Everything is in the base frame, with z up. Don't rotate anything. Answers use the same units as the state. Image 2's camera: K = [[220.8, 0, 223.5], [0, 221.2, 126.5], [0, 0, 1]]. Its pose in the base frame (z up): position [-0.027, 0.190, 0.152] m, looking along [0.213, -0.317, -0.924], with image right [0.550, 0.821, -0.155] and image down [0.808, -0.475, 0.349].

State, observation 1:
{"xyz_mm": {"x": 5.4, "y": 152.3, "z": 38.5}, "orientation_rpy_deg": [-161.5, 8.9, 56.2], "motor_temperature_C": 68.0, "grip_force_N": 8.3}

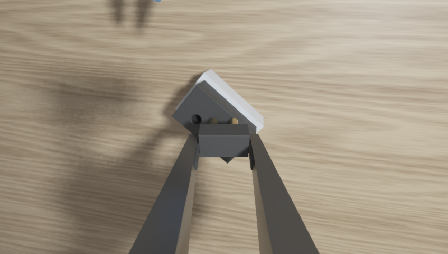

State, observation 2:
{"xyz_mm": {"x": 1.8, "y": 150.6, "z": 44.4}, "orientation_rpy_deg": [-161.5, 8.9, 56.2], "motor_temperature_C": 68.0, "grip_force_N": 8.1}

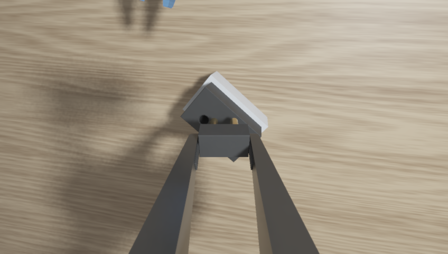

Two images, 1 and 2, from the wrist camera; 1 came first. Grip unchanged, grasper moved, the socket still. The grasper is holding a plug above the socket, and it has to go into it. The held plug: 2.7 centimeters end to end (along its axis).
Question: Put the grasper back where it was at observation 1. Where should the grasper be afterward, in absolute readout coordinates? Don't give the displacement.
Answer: {"x": 5.4, "y": 152.3, "z": 38.5}
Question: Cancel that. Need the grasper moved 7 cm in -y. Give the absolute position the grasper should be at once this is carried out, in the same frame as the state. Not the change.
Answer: {"x": 1.8, "y": 80.6, "z": 44.4}
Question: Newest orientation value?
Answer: [-161.5, 8.9, 56.2]
